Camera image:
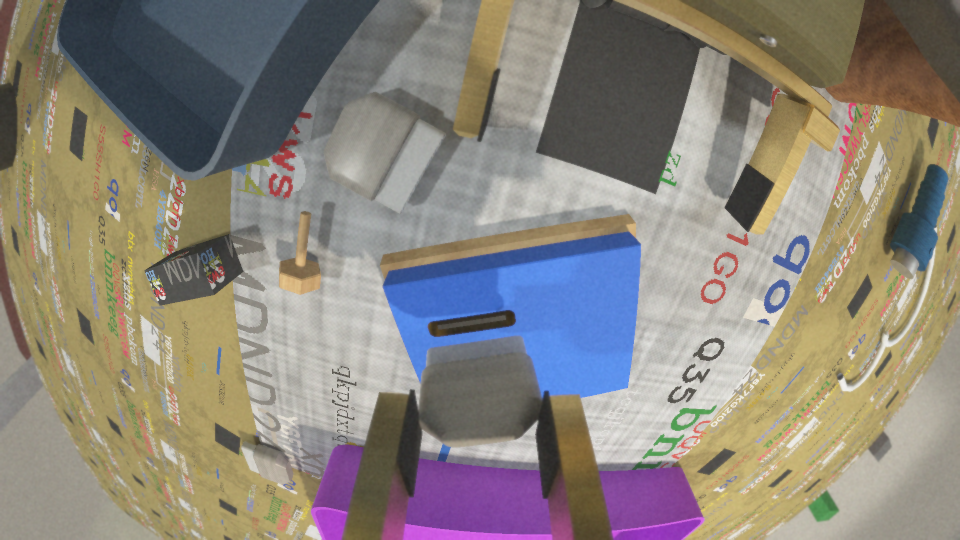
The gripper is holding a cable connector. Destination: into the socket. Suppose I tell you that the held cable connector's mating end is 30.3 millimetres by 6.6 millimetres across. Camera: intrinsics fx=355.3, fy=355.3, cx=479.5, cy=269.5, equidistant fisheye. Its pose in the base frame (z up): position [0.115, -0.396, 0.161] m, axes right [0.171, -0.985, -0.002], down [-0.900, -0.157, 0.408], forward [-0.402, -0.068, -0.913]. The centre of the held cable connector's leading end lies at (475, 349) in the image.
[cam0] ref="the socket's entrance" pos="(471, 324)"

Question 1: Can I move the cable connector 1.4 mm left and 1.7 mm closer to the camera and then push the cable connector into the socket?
No. That move goes the wrong way. Tilt the cable connector's back end 3° left, pivoting on its leading end. Roll it 2° counterclockwise, as seen from its back end. Move the cable connector 1.4 mm left and 1.7 mm farther from the camera. Then push it straight in.

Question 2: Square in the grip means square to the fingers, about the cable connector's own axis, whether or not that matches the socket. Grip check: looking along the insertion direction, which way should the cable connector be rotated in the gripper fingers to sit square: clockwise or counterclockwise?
Clockwise

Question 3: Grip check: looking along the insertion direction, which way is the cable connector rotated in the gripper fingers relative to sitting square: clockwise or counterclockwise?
Counterclockwise

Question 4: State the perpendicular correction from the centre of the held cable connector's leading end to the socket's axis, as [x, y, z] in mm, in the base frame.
[-1.9, 1.1, -0.1]

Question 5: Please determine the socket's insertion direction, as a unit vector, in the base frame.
[0.08, 0.03, -1.00]
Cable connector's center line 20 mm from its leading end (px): (479, 397)
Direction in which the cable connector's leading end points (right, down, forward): [-0.06, -0.48, 0.88]
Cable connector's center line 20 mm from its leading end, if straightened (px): (475, 397)
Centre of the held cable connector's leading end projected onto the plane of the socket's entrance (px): (475, 320)
